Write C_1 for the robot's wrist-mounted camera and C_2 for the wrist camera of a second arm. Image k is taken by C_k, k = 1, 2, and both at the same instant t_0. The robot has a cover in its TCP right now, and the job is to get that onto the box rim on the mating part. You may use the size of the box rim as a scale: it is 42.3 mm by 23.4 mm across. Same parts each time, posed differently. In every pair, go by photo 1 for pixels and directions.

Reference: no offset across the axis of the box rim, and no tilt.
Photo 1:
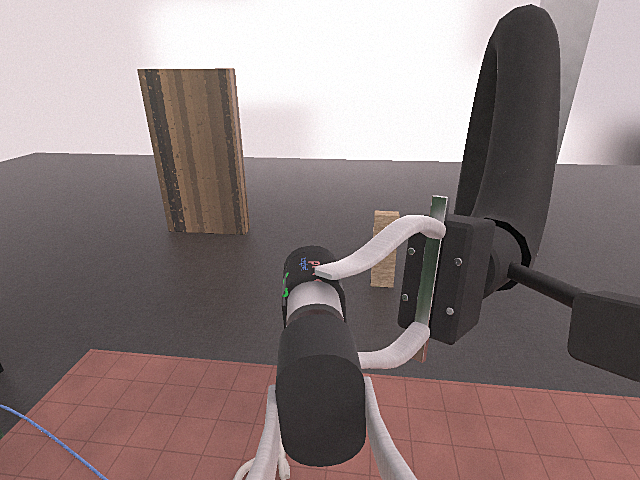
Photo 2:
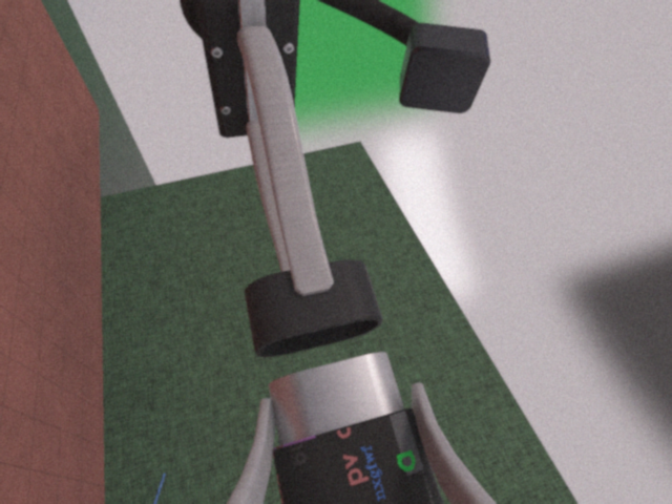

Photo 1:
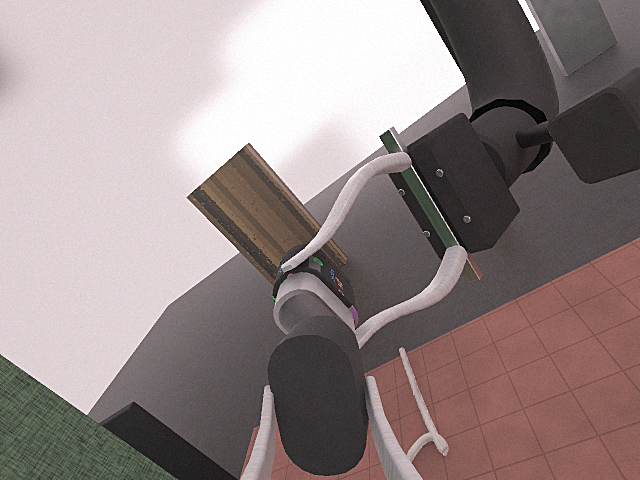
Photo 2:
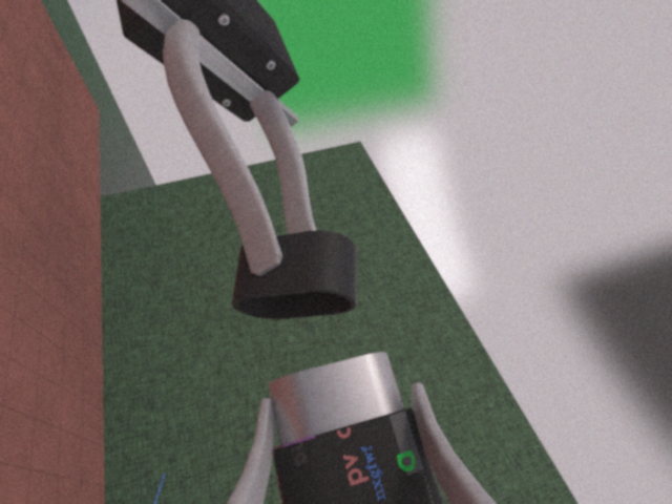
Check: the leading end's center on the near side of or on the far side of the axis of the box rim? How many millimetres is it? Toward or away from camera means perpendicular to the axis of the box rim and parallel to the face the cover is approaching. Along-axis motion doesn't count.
5.4 mm to the far side

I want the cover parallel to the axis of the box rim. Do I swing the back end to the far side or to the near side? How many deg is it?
13° to the far side

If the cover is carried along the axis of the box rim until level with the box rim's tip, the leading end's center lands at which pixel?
[326, 339]

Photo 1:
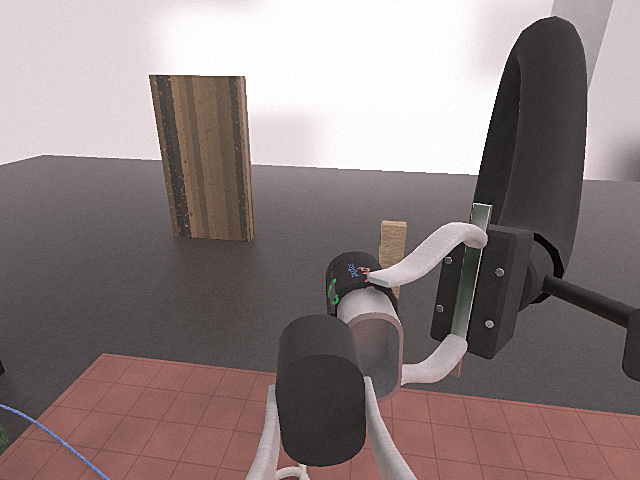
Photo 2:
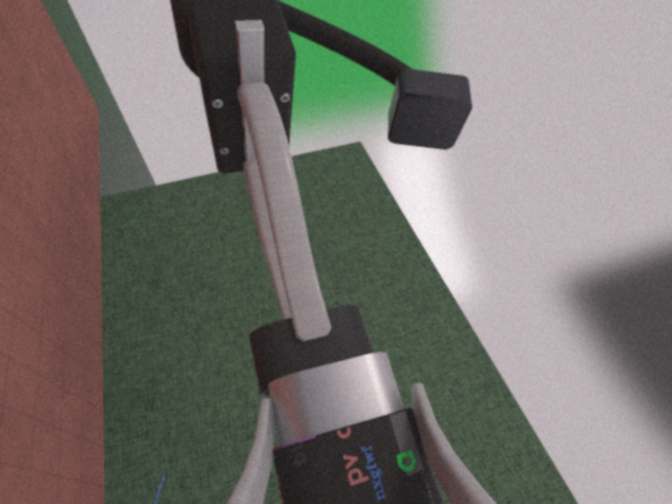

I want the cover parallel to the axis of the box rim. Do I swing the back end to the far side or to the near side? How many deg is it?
1° to the near side

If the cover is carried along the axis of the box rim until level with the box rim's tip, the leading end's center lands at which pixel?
[318, 366]

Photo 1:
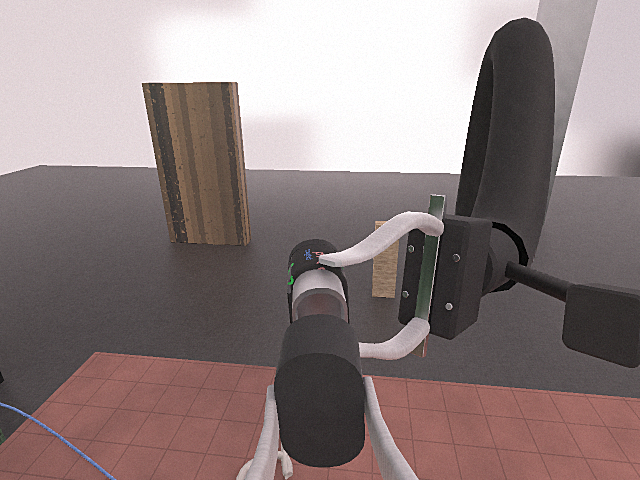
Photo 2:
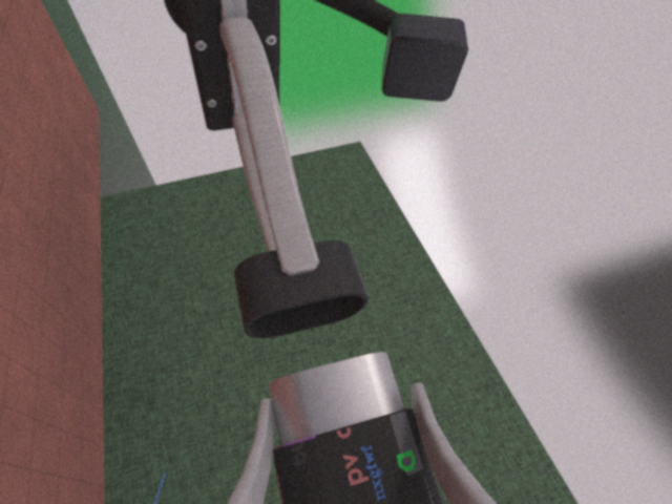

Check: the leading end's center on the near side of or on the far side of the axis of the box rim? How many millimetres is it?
2.4 mm to the far side

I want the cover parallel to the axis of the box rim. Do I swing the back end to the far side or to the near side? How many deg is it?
0°

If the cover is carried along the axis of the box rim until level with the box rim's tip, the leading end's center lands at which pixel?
[319, 337]

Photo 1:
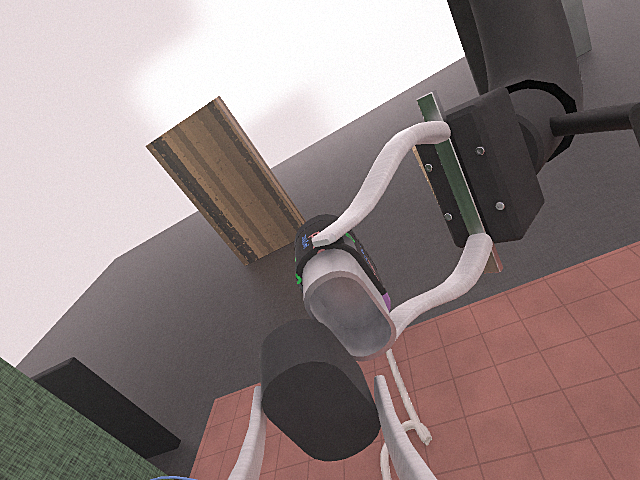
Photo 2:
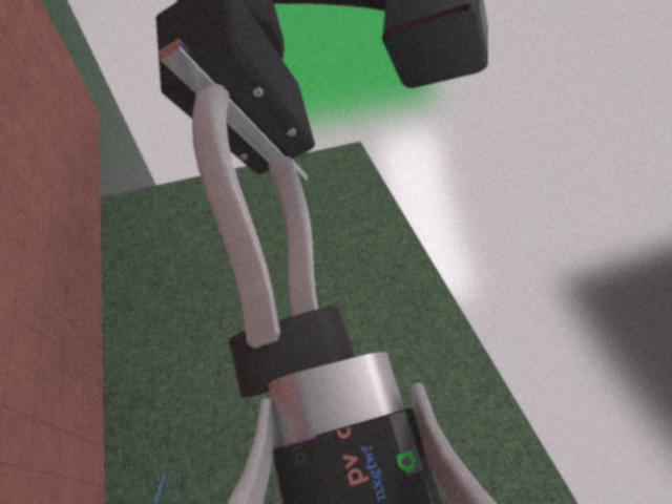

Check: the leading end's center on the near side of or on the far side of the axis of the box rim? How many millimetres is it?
17.3 mm to the far side

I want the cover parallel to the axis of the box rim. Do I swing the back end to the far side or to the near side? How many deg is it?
1° to the near side

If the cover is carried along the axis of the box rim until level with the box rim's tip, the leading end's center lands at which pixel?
[313, 363]

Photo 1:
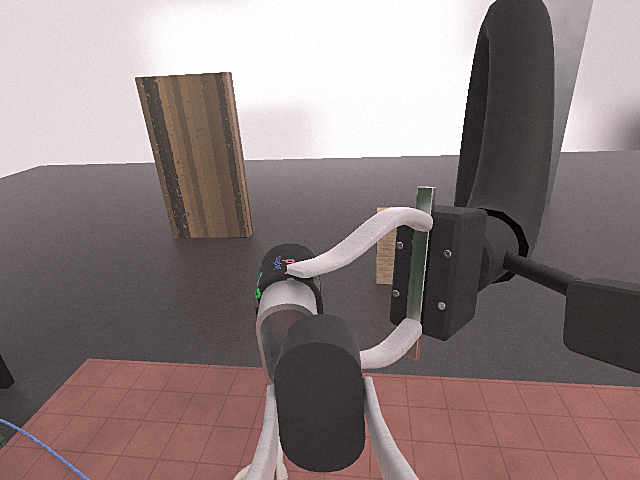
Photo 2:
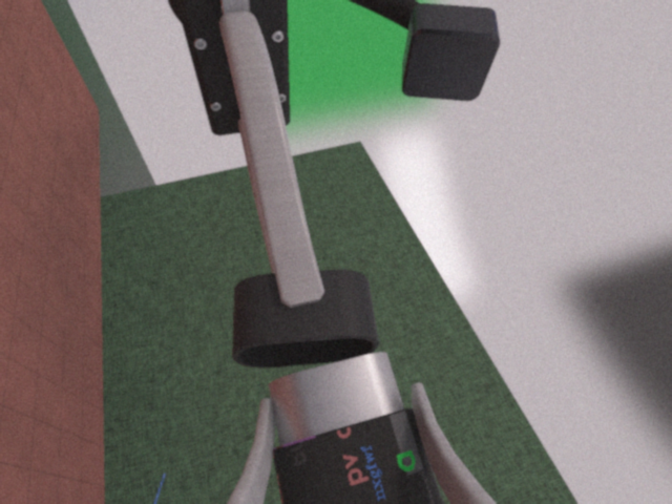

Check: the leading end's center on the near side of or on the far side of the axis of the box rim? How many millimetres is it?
6.3 mm to the far side

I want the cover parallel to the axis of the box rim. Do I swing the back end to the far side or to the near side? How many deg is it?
9° to the far side

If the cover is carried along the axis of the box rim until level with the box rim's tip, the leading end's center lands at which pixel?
[322, 363]
